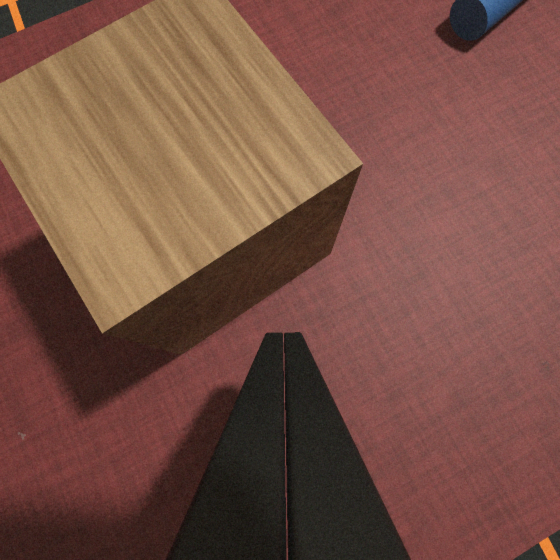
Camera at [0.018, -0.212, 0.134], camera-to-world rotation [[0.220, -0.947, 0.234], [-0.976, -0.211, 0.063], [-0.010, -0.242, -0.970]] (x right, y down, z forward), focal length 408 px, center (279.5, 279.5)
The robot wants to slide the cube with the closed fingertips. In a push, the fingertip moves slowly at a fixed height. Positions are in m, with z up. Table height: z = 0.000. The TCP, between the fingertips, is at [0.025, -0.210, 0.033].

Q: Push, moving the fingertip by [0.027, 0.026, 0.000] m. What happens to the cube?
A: It slides along with almost no turn.

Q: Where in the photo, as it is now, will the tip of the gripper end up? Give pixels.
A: [211, 228]

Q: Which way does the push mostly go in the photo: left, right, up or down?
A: up

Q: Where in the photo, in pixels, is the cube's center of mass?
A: [191, 195]

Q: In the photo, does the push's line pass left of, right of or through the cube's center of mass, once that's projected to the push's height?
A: Through it

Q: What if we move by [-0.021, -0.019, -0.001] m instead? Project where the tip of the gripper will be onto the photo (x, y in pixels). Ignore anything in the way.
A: [346, 462]

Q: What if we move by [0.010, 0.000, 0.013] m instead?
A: [293, 305]

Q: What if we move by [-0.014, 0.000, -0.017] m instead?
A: [273, 406]

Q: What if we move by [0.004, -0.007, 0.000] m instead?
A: [316, 344]

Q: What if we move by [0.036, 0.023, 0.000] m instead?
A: [227, 199]

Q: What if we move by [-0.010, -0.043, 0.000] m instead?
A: [455, 438]
